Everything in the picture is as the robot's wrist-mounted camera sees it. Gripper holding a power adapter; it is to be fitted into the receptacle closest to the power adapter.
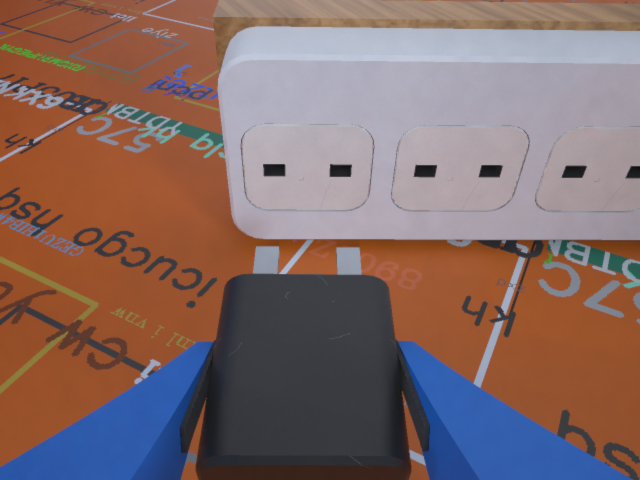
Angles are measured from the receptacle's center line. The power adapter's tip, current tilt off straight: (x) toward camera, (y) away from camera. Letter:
x
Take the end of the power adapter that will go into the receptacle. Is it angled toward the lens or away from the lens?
Toward the lens
